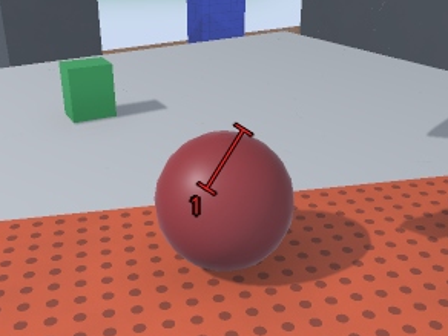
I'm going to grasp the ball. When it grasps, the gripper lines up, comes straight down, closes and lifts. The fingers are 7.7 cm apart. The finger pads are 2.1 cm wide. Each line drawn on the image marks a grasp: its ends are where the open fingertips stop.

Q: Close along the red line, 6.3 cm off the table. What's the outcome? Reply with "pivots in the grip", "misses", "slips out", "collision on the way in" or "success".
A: slips out
